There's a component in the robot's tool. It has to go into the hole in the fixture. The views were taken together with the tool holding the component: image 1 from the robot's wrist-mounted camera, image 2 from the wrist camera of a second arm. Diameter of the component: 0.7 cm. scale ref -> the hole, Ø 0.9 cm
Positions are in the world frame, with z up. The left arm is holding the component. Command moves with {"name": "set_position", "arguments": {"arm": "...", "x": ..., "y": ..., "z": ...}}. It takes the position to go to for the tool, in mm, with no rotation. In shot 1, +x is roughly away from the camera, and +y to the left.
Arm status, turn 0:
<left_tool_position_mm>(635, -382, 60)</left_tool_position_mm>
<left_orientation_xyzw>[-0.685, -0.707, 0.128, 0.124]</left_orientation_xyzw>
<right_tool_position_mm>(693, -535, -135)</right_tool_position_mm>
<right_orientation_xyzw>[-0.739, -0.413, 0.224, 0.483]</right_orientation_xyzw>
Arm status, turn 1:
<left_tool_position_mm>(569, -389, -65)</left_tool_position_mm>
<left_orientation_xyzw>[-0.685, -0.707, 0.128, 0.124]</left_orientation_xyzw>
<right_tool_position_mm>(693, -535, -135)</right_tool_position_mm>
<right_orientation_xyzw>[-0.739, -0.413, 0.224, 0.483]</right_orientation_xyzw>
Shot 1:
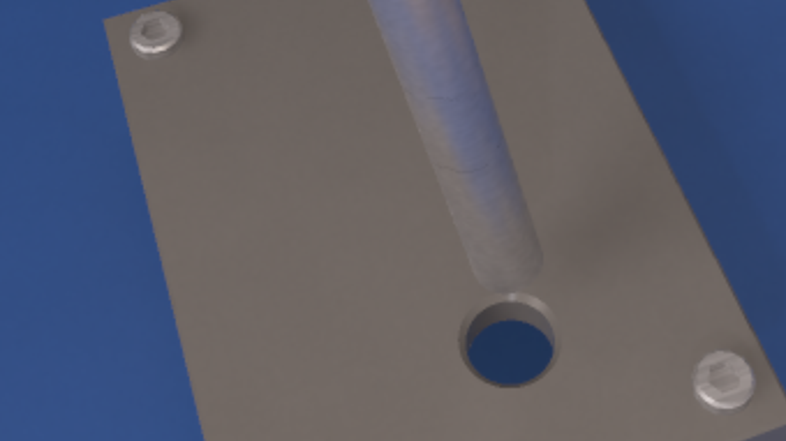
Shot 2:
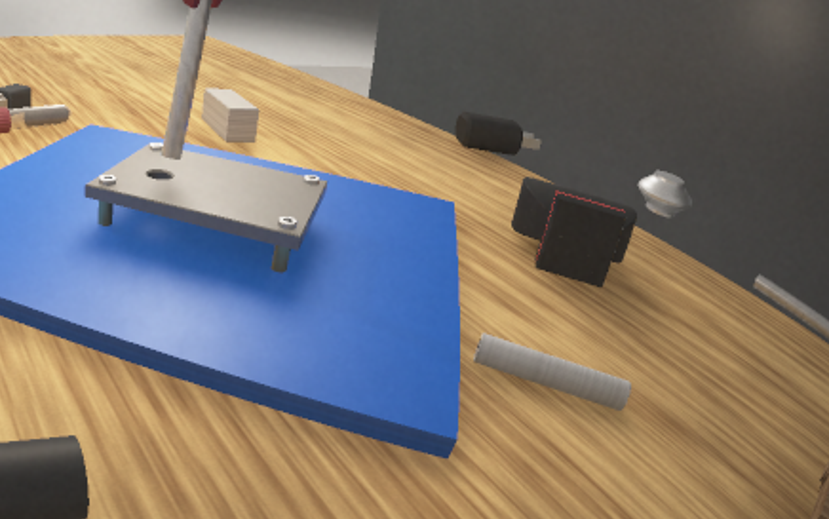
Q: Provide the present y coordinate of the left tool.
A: -389 mm
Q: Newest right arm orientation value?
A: [-0.739, -0.413, 0.224, 0.483]
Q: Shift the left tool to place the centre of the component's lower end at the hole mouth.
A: {"name": "set_position", "arguments": {"arm": "left", "x": 565, "y": -389, "z": -73}}
